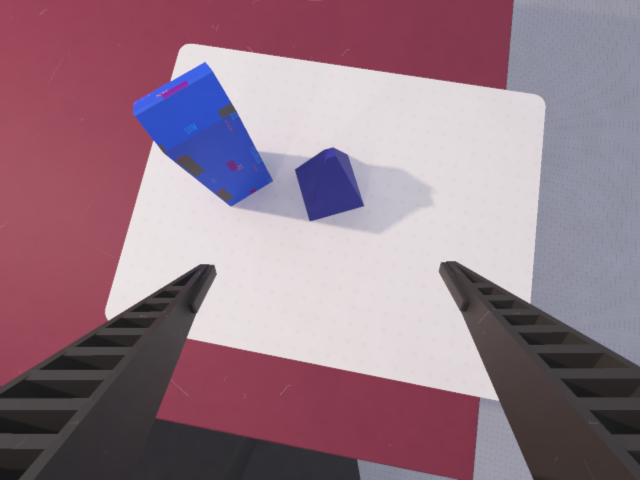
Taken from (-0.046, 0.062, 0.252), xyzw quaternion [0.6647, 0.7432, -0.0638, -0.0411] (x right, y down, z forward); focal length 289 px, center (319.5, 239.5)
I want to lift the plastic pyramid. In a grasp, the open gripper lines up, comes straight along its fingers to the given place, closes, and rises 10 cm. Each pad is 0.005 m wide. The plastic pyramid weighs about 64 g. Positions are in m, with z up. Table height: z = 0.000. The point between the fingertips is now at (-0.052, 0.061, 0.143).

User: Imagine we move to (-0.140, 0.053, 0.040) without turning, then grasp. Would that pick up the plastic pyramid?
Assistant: Yes.
